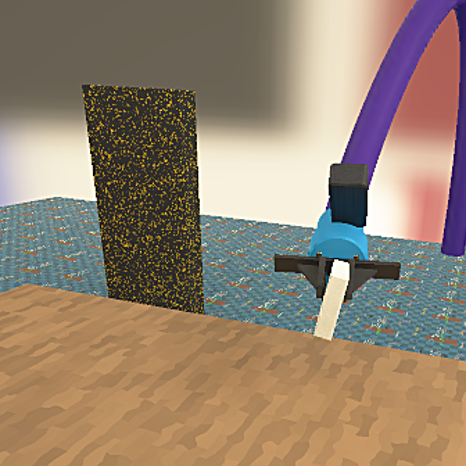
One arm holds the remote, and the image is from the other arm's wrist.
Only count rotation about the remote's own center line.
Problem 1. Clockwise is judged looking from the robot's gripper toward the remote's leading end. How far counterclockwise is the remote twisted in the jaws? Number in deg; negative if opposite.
12
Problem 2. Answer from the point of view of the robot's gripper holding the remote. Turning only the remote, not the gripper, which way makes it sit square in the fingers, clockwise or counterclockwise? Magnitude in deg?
12° clockwise
